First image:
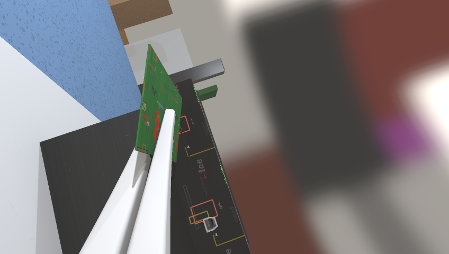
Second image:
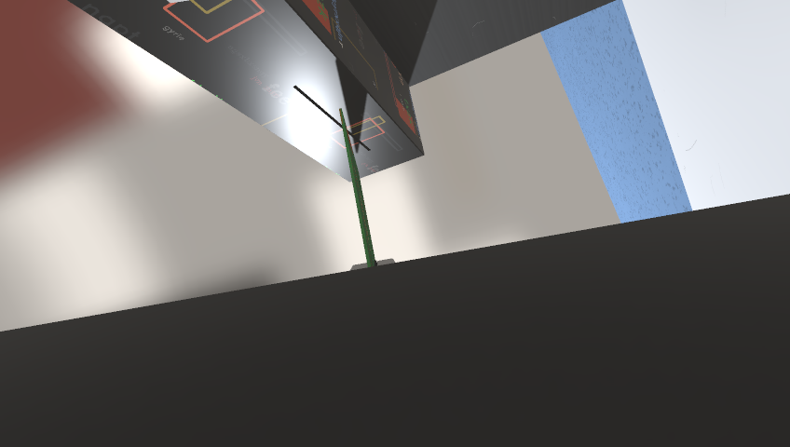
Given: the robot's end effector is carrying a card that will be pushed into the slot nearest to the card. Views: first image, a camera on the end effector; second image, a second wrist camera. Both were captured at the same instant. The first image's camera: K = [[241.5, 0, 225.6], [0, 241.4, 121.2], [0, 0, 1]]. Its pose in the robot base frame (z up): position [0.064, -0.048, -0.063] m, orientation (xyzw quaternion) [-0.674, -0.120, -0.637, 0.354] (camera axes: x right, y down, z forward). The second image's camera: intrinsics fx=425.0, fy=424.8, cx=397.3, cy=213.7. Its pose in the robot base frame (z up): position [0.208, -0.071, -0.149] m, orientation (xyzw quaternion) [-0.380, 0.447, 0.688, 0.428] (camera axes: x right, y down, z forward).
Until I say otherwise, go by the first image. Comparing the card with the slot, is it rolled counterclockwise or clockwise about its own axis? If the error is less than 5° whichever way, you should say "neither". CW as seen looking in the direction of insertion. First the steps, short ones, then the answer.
Across its tip, its midline runs from [176, 160] to [181, 99]
Matched to the slot, that would run from [188, 158] to [170, 101]
So it's rolled about 22° clockwise
Final answer: clockwise

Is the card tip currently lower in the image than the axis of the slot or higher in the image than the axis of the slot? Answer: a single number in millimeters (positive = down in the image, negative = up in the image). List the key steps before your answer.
Tip at [178, 129], slot at [183, 138]
Gap along the axis ≈ 6.6 mm
Pushed straight in, it lands at [180, 130]
Its miss has a component of 7.6 px up in the image
Scale that way ≈ 1.17 px/mm
Offset = 7.6 / 1.17 = 6.5 mm
Final answer: -6.5

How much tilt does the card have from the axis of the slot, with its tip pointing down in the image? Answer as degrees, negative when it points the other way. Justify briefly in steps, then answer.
Tip at [178, 129]
50 mm back along its center line: [162, 113]
If it were straight, that would be at [163, 117]
The difference has a component of 3.4 px up in the image
At about 1.57 px/mm, that's 3.4 / 1.57 = 2.2 mm
Its tail end leans asin(2.2 / 50) = 3° that way, so its tip points down in the image
Final answer: 3
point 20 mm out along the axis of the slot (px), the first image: [178, 135]
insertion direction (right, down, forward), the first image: [0.00, 0.19, 0.98]
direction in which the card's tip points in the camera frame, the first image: [0.01, 0.23, 0.97]
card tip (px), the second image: [350, 145]
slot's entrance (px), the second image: [337, 123]
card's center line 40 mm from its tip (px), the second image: [368, 244]
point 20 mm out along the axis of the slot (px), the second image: [345, 170]
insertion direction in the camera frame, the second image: [-0.18, -0.92, 0.33]
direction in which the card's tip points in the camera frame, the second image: [-0.20, -0.94, 0.29]
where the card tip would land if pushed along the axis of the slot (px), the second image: [347, 130]

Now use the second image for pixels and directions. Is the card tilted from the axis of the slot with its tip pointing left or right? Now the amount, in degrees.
left, 1°
